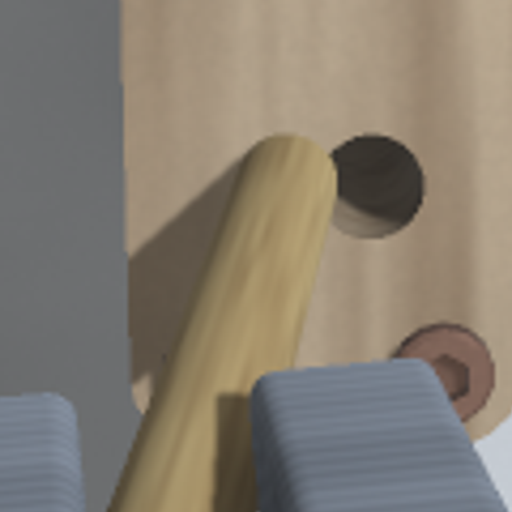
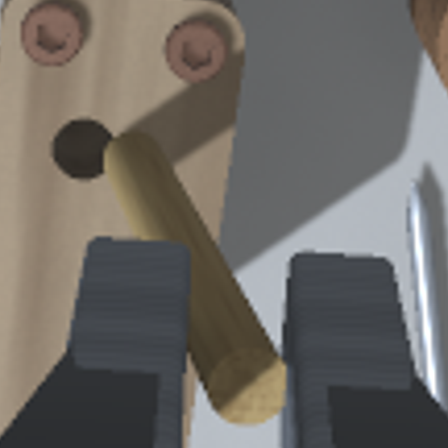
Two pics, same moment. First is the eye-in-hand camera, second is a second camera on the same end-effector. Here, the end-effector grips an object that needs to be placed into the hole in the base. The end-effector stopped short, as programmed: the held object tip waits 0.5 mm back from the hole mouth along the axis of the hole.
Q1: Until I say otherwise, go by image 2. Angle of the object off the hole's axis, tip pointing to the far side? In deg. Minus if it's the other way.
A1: 0
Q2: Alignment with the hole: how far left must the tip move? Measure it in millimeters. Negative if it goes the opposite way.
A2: 5
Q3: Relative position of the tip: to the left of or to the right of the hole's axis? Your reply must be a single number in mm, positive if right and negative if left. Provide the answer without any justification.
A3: 5
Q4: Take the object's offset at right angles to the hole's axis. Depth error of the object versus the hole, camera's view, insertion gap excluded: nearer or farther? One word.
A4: farther
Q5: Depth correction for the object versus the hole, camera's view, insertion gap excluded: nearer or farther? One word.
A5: nearer
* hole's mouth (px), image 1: (370, 187)
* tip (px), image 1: (287, 183)
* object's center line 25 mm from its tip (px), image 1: (250, 301)
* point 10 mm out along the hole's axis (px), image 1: (376, 226)
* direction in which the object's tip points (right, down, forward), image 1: [0.15, -0.39, 0.91]
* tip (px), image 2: (133, 160)
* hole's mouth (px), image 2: (84, 149)
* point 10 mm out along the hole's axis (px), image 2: (85, 176)
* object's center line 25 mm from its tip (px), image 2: (168, 229)
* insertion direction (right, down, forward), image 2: [-0.09, -0.34, 0.94]
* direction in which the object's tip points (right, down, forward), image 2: [-0.19, -0.32, 0.93]
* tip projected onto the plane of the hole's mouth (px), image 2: (133, 158)
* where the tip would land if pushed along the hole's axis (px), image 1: (286, 181)
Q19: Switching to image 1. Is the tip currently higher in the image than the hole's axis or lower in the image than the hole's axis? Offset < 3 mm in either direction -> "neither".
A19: neither
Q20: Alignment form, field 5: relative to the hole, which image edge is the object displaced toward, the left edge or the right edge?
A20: Left edge
